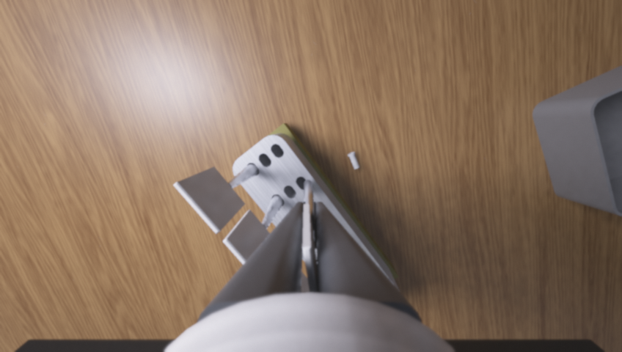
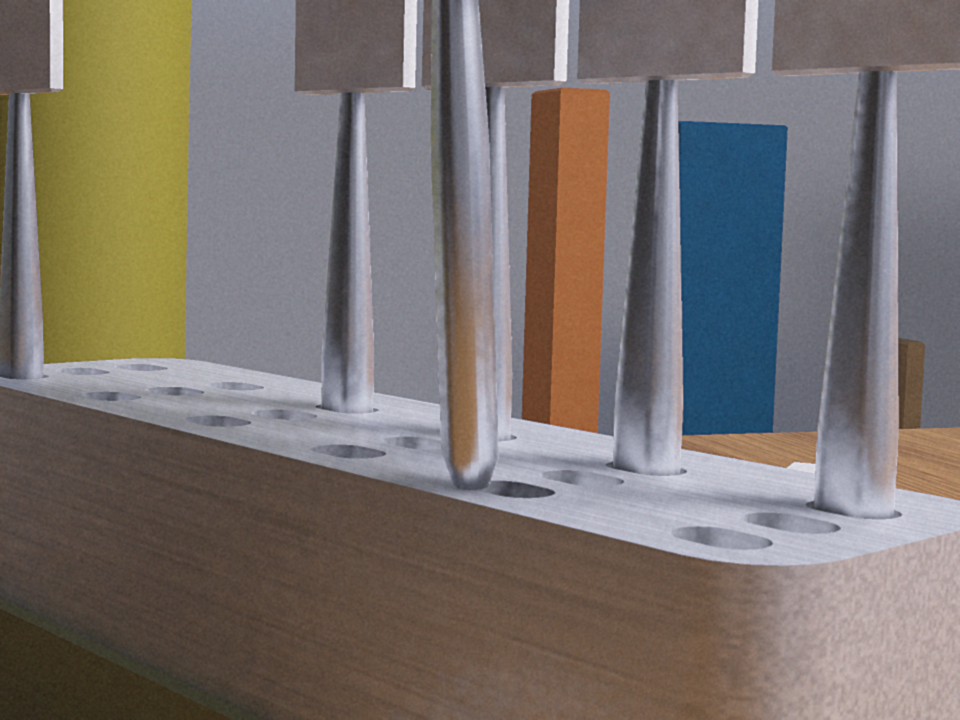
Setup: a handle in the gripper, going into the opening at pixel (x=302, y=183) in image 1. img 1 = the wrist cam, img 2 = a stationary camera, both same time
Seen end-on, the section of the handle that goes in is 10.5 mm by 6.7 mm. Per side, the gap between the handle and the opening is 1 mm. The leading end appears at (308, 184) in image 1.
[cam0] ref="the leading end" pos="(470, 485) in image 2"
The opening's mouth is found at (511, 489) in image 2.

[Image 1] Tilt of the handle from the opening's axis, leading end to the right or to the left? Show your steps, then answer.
Leading end at (308, 184)
50 mm back along its center line: (309, 204)
If it were straight, that would be at (304, 204)
The difference has a component of 4.5 px to the right
At about 1.54 px/mm, that's 4.5 / 1.54 = 2.9 mm
Its tail end leans asin(2.9 / 50) = 3° that way, so its leading end points to the left
Final answer: Left
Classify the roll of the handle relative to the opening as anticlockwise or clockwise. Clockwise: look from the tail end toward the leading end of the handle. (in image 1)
Clockwise
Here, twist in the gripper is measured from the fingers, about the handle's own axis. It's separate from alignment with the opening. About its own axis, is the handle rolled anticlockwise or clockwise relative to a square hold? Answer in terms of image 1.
Anticlockwise
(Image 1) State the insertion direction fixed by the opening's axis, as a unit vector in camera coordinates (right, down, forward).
[0.04, -0.22, 0.97]
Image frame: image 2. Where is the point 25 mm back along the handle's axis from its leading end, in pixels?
(464, 295)
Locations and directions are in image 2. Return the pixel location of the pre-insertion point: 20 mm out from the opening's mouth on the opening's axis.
(516, 337)
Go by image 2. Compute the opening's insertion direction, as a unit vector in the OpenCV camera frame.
[-0.03, 0.99, 0.11]
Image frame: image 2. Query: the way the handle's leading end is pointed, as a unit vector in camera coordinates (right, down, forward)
[0.03, 0.99, 0.12]
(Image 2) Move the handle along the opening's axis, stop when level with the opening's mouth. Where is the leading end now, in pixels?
(470, 487)
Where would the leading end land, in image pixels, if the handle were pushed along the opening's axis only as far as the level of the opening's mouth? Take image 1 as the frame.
(308, 184)
